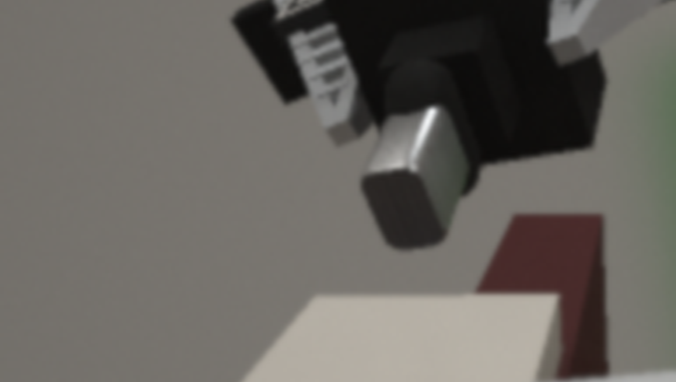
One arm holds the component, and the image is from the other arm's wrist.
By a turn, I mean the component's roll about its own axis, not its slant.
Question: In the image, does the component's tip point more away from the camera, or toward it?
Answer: toward
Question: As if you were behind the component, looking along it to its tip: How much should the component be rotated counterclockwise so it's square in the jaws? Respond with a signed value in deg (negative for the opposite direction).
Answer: -10
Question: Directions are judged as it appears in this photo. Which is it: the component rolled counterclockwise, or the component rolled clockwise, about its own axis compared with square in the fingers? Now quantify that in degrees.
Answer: 10° clockwise
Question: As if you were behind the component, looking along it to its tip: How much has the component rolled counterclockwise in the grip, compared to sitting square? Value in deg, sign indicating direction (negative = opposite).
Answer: 10
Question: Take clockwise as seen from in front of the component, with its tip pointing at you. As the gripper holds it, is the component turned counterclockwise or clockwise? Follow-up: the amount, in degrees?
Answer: 10° clockwise
